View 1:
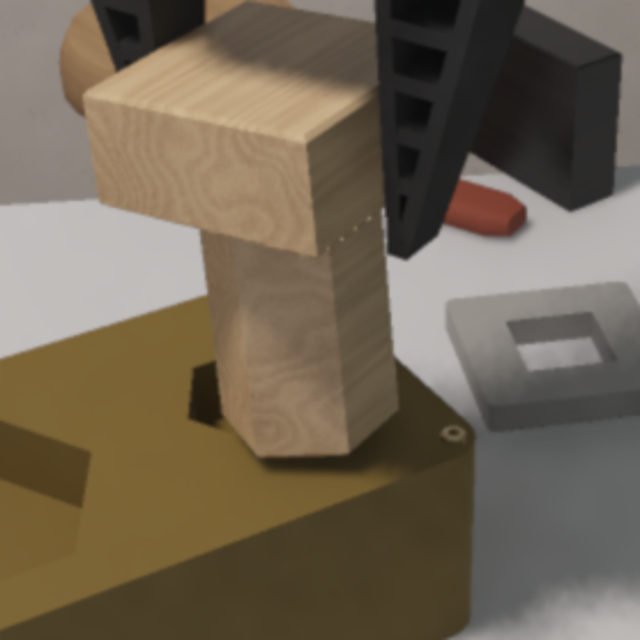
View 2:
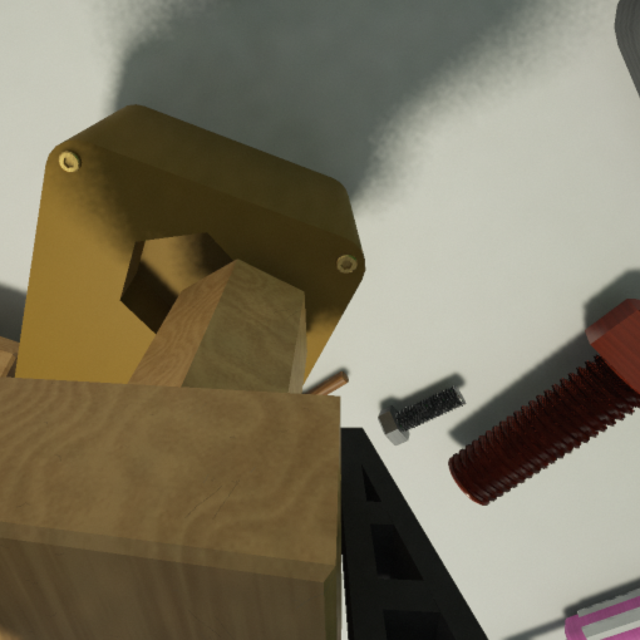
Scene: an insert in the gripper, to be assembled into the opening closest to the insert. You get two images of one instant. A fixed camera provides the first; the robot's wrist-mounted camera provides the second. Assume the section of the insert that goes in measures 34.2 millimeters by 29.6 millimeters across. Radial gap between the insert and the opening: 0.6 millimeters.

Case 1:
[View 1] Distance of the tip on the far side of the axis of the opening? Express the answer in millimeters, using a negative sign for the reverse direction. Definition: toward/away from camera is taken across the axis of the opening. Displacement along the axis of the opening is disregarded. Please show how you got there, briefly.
View 1: tip at (311, 416), opening at (267, 391)
View 2: tip at (245, 318), opening at (186, 293)
Let g be the gap along the axis, d the offset away from view 1's camera, and s the offset to the right in view 1
s ≈ 8.3 mm
In view 1 it looks -5.1 mm out along the axis: 0.82 g + 0.57 d - 0.01 s = -5.1
In view 2 it looks 15.9 mm across the axis (right is positive): -0.9 d + 0.44 s = 15.9
Solving: g = 3.3 mm, d = -13.6 mm
So: -13.6
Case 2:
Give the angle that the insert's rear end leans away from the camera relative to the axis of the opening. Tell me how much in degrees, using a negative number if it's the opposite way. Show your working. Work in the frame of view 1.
Tip at (311, 416)
50 mm back along its center line: (286, 183)
If it were straight, that would be at (306, 189)
The difference has a component of 7.3 px further from the camera
At about 2.67 px/mm, that's 7.3 / 2.67 = 2.7 mm
Its rear end leans asin(2.7 / 50) = 3° that way, so its tip points nearer to the camera
So: 3
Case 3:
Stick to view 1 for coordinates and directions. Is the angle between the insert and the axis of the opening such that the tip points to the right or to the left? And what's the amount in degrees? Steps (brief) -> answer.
Tip at (311, 416)
50 mm back along its center line: (286, 183)
If it were straight, that would be at (306, 189)
The difference has a component of 19.9 px to the left
At about 5.52 px/mm, that's 19.9 / 5.52 = 3.6 mm
Its rear end leans asin(3.6 / 50) = 4° that way, so its tip points to the right
So: Right, 4°
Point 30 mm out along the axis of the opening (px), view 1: (263, 262)
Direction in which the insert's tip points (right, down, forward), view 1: [0.07, 0.89, 0.45]
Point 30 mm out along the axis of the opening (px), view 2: (155, 370)
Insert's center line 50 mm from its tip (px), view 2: (187, 493)
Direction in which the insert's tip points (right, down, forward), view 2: [0.19, -0.48, 0.85]
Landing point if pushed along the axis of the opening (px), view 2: (247, 311)
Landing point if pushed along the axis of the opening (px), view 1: (311, 430)
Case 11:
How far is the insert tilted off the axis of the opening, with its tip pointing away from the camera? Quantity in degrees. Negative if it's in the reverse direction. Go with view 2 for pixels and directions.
-2
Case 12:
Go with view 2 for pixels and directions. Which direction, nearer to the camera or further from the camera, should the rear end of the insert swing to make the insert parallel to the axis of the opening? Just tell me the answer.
Nearer
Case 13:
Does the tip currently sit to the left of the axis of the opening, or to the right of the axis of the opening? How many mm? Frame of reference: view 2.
Right, 16.0 mm
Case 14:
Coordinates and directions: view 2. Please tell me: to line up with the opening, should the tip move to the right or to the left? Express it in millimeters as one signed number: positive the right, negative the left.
-16.0
